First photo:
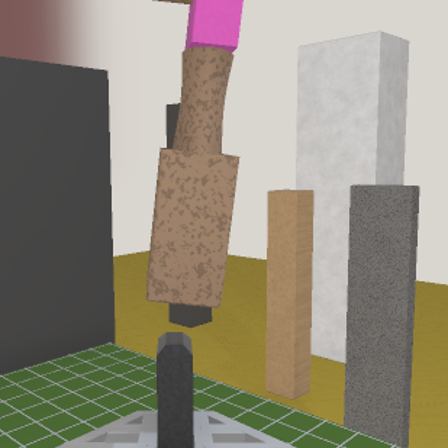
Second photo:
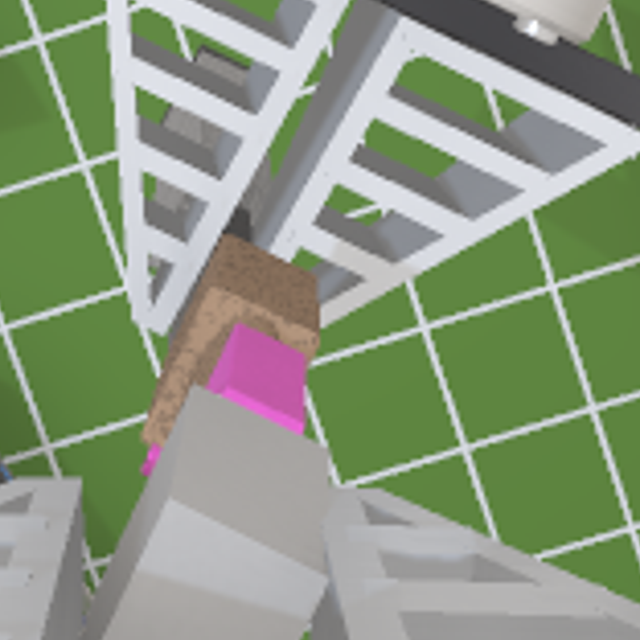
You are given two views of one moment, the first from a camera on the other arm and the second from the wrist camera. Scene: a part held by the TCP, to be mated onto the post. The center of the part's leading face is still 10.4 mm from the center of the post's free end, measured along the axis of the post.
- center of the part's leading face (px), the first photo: (180, 290)
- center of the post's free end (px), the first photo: (174, 338)
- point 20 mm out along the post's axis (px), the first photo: (173, 228)
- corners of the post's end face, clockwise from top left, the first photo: (166, 332), (182, 332), (183, 344), (165, 344)
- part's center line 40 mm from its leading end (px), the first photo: (209, 37)
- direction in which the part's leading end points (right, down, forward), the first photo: [-0.10, 0.98, 0.16]
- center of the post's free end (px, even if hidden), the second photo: (212, 353)
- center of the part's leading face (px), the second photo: (240, 322)
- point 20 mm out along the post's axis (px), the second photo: (214, 436)
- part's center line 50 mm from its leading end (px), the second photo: (212, 503)
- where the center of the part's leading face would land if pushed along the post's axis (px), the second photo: (238, 285)
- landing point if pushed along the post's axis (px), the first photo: (181, 352)
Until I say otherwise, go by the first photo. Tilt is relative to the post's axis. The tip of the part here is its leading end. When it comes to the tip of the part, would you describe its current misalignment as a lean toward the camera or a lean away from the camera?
Away
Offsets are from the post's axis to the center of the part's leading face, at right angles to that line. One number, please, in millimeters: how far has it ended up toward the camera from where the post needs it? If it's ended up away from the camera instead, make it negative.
+9 mm
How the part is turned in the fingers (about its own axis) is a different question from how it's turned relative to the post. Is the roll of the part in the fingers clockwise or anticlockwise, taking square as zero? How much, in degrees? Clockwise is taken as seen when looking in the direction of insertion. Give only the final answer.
clockwise, 24.0°
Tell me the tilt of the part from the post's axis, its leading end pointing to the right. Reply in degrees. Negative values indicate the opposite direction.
-6.8
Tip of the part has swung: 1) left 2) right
1
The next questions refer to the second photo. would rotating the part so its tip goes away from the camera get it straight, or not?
no
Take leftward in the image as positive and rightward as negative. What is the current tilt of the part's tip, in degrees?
-3.6°
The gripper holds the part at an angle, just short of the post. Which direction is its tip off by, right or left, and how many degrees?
Right, 3.6 degrees
